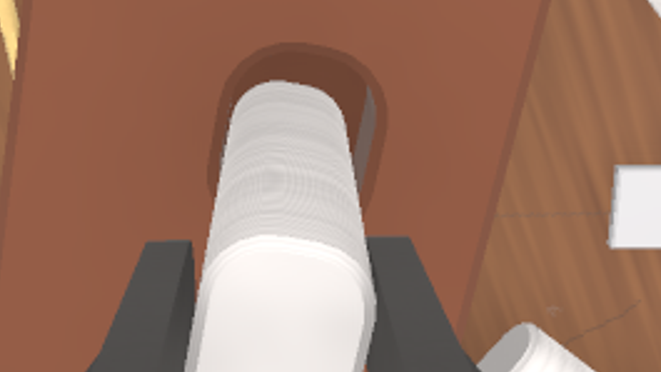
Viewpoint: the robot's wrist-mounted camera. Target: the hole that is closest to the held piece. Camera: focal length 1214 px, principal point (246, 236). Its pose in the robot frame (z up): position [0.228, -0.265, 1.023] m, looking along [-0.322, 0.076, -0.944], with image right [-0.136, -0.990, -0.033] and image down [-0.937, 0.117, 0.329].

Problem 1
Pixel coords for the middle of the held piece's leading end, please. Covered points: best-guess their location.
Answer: (281, 157)
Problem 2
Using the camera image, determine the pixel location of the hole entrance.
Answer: (296, 148)
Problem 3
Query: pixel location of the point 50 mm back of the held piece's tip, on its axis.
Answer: (279, 282)
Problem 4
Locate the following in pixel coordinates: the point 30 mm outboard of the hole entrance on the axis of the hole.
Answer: (298, 209)
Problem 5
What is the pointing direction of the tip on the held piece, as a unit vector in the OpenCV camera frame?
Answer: [0.03, -0.33, 0.94]
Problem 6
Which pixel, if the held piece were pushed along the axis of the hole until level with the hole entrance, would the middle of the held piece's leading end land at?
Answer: (282, 146)
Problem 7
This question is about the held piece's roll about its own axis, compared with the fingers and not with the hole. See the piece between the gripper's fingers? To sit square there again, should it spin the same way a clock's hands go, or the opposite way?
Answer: It should spin the opposite way to a clock's hands, by 12°.
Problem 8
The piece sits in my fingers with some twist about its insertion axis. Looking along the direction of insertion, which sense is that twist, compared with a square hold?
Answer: Clockwise
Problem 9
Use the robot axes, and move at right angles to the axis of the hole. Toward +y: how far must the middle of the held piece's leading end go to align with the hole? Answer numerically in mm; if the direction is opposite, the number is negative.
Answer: -2.2
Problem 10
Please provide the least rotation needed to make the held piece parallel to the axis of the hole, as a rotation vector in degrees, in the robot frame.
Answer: [0, 0, 0]
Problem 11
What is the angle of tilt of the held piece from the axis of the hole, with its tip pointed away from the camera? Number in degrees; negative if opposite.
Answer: 0
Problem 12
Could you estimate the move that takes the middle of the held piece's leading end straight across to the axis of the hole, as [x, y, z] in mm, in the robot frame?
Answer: [-0.5, -2.2, 0.0]
